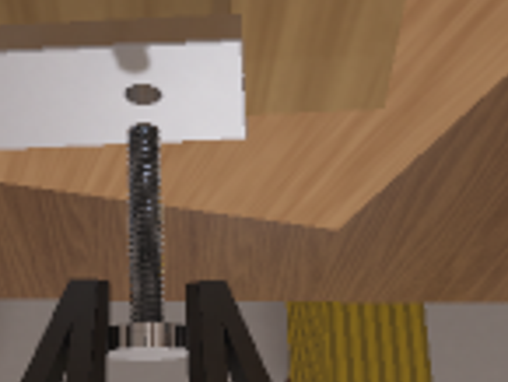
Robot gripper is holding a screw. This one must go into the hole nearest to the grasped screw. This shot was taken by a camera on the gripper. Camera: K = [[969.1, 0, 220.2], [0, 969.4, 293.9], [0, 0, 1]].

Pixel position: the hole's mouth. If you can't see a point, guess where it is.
[143, 94]
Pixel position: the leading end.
[143, 128]
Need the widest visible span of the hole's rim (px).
39 px
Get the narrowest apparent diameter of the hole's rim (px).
22 px
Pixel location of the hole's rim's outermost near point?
[143, 83]
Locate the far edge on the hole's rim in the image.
[142, 105]
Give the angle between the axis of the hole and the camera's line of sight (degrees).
57°
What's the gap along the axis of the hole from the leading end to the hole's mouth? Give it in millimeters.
6.7 mm
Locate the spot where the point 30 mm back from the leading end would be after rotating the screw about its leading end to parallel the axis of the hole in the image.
[142, 289]
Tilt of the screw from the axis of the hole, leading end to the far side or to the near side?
Near side
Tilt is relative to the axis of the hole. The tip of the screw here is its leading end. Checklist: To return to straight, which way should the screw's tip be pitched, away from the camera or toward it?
The tip should be pitched 9° away from the camera.
